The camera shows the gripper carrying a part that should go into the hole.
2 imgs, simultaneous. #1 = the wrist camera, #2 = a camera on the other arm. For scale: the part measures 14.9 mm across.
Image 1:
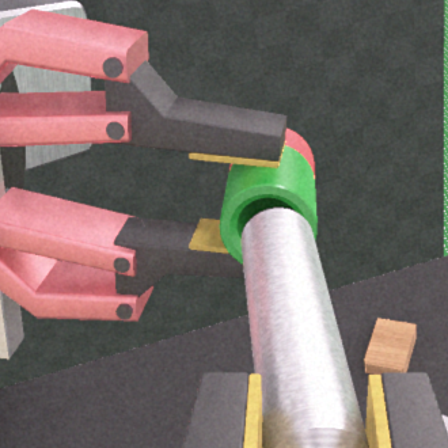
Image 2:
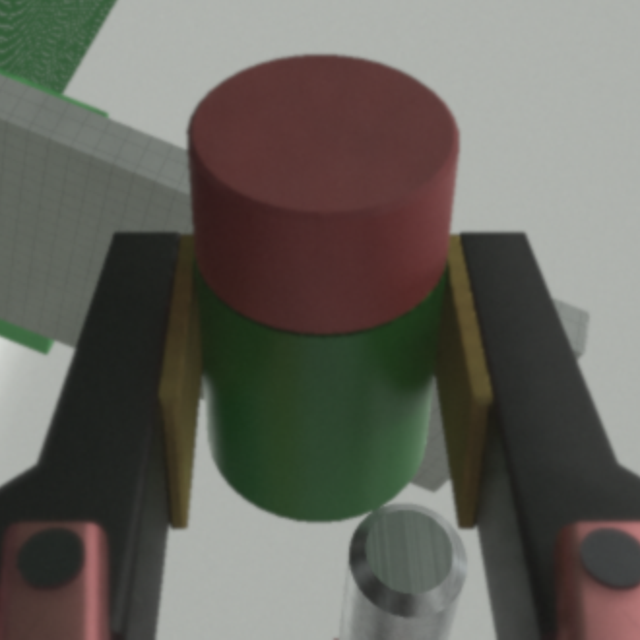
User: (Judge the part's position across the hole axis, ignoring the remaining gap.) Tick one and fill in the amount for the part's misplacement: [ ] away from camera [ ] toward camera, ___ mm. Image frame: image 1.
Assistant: Toward camera, 12 mm

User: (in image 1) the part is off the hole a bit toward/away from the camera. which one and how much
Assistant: toward, 12 mm

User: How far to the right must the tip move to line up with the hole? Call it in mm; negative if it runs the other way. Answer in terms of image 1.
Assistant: -2

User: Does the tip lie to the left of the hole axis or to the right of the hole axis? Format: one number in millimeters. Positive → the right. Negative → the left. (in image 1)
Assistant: 2

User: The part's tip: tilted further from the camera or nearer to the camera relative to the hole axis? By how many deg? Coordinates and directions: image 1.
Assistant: 1° nearer

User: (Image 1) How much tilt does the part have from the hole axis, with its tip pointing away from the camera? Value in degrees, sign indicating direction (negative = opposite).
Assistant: -1

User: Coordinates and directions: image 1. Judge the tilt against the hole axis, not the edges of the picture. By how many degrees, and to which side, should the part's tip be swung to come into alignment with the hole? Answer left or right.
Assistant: 6 degrees, right

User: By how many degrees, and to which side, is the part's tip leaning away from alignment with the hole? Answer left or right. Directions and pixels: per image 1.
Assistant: 6 degrees, left
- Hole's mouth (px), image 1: (268, 229)
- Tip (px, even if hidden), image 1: (276, 236)
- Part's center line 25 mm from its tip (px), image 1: (288, 302)
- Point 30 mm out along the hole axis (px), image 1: (264, 294)
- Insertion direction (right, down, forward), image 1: [0.00, -0.53, 0.85]
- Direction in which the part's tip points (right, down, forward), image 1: [-0.11, -0.55, 0.83]
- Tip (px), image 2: (409, 550)
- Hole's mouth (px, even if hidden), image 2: (316, 428)
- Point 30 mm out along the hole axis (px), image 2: (313, 582)
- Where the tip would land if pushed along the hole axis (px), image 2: (424, 415)
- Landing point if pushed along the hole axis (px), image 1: (278, 185)
